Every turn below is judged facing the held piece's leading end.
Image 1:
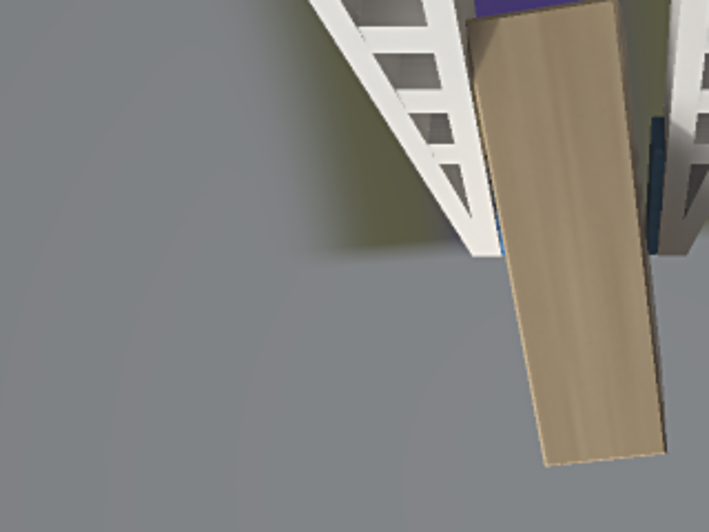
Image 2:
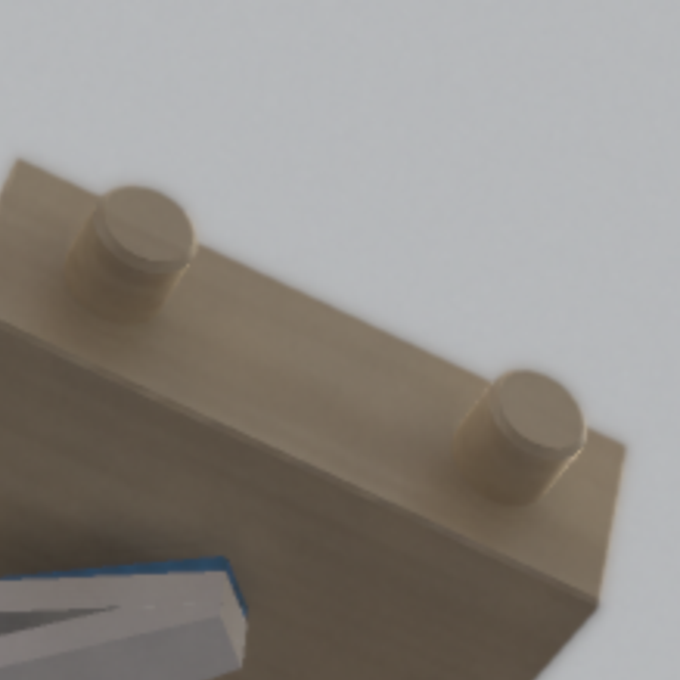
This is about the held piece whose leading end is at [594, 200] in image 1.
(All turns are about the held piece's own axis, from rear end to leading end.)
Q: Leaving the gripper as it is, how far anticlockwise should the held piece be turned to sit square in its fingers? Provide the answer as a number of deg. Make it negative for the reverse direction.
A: 8
